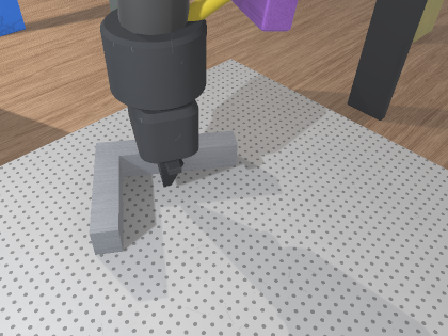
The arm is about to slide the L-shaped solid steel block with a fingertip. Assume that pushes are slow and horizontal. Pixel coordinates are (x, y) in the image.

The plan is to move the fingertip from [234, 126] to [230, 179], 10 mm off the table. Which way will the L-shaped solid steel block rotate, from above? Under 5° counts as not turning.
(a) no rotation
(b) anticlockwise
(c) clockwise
c
